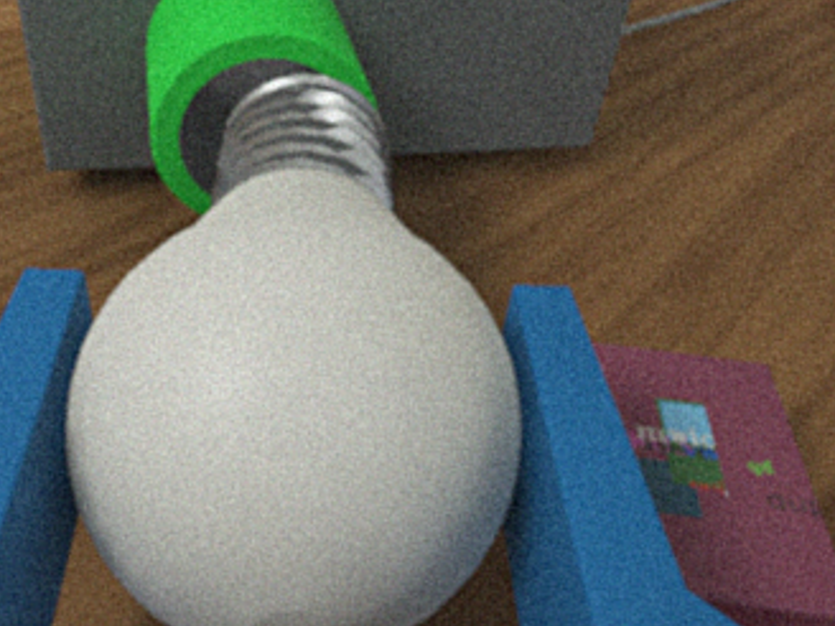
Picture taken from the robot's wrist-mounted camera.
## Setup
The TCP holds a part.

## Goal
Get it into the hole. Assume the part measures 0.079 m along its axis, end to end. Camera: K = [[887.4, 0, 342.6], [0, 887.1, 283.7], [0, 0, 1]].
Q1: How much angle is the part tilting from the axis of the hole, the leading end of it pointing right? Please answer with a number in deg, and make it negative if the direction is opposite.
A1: +10

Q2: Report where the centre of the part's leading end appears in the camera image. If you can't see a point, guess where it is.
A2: (305, 144)

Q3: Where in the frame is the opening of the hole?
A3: (267, 139)

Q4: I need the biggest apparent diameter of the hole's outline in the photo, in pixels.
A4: 175 px

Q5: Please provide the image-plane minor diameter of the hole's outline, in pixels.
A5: 150 px

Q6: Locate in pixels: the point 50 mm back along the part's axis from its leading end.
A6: (297, 385)

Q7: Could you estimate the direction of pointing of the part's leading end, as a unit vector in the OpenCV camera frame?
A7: [-0.01, -0.66, 0.75]

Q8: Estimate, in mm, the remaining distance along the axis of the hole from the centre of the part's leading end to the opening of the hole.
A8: 3.1 mm

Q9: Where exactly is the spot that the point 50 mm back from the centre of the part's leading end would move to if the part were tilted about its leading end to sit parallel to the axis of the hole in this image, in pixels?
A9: (374, 378)

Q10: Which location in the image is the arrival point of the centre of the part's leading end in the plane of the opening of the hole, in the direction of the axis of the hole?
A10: (302, 134)

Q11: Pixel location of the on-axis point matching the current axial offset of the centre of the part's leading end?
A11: (269, 149)
